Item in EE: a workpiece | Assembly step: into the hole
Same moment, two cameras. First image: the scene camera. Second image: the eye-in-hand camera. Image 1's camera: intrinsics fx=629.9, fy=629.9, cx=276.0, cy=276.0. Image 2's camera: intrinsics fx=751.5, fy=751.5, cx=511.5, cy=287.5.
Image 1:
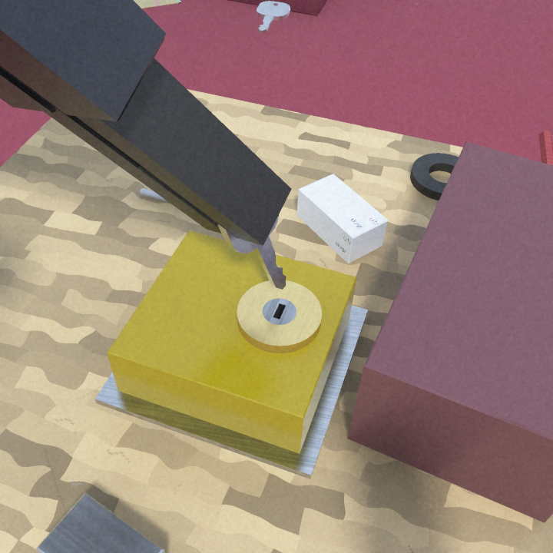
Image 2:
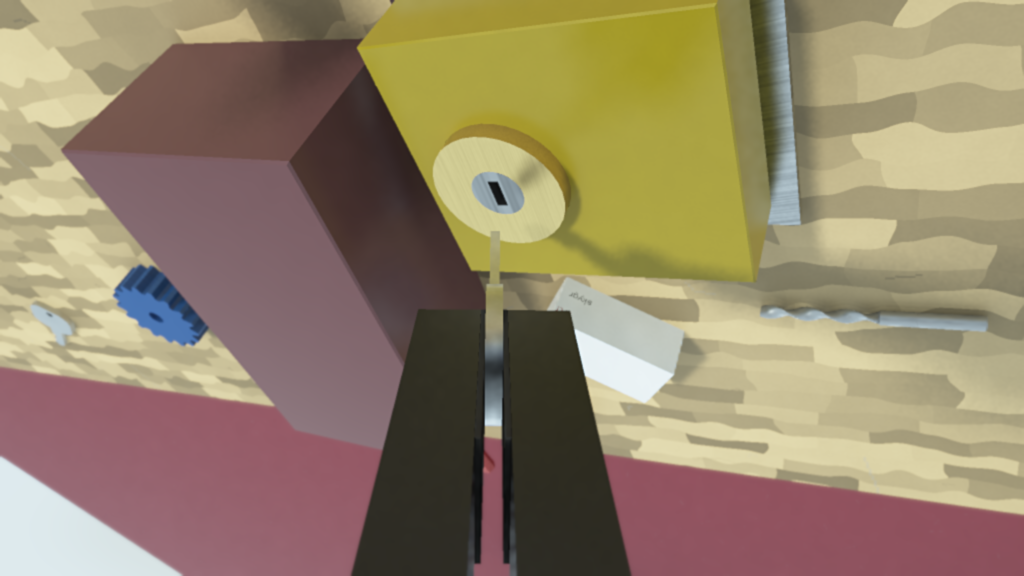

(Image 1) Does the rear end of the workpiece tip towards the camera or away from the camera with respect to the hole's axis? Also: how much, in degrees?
6 degrees away
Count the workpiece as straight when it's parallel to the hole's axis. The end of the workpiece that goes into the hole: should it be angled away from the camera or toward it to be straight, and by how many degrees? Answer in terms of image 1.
Away from the camera, 6°
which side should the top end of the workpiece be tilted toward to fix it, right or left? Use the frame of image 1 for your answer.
right
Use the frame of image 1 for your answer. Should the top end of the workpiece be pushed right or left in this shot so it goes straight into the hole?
Right.
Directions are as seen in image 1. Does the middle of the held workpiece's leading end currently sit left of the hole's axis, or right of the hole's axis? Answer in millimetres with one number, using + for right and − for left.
0
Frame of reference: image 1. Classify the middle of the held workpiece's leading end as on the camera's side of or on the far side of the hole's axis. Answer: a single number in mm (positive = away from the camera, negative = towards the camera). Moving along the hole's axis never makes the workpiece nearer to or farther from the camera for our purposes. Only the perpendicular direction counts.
4
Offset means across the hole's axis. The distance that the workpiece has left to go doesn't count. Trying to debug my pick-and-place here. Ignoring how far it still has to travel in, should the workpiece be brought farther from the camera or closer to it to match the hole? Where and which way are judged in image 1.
Closer
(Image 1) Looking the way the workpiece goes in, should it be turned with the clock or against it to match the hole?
Against it
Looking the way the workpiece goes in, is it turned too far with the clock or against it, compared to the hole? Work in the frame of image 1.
With it
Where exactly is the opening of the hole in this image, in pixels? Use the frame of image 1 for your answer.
(279, 311)
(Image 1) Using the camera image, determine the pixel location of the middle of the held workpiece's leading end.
(282, 287)
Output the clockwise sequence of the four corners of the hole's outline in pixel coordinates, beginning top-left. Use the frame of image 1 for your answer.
(279, 303), (286, 305), (279, 319), (272, 317)
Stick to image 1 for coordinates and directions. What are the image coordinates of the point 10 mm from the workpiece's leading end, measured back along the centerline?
(272, 266)
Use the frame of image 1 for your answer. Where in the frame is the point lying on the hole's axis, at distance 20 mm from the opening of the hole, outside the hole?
(281, 273)
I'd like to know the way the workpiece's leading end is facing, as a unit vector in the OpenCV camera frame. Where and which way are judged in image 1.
[0.33, 0.72, 0.62]
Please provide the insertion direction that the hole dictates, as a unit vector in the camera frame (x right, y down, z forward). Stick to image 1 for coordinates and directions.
[-0.03, 0.67, 0.74]
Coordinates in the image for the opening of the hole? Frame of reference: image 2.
(497, 193)
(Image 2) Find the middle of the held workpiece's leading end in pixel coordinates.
(495, 234)
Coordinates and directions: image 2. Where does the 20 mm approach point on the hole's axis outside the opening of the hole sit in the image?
(463, 260)
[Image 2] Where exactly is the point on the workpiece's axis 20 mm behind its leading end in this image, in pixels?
(494, 301)
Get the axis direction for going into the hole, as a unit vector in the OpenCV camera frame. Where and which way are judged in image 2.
[0.34, -0.75, 0.58]
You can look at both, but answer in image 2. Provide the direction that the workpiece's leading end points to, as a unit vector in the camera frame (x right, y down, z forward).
[-0.01, -0.70, 0.71]
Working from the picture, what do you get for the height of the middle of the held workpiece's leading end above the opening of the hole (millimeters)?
8
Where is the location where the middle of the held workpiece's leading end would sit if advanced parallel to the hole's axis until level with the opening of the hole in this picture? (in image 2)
(508, 208)
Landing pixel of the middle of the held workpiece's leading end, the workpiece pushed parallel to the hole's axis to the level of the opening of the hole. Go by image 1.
(281, 301)
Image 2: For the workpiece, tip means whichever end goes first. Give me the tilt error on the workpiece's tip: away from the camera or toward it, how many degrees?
Away from the camera, 14°
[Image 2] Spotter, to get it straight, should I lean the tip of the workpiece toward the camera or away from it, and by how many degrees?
Toward the camera, 14°
